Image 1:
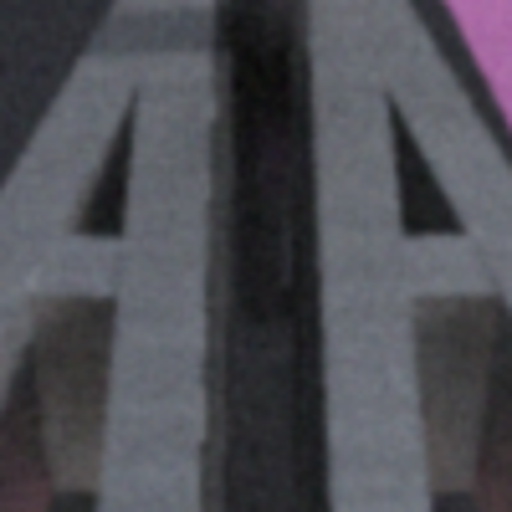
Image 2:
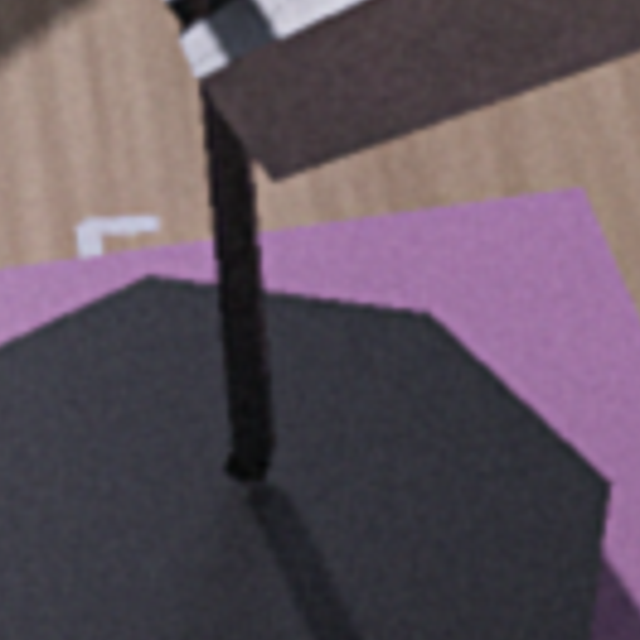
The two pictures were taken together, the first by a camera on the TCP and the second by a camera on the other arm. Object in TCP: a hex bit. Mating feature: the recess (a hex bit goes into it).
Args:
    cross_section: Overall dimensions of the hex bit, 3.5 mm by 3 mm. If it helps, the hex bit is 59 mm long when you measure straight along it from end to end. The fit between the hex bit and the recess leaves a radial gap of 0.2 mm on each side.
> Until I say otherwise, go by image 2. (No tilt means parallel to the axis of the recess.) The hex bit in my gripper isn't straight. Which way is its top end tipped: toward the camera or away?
Away from the camera.
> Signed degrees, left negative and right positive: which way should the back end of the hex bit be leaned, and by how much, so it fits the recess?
+7°
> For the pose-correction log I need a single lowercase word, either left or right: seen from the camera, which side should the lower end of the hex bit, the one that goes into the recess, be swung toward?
left
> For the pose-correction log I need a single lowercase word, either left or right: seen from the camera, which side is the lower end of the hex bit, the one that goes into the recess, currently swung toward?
right
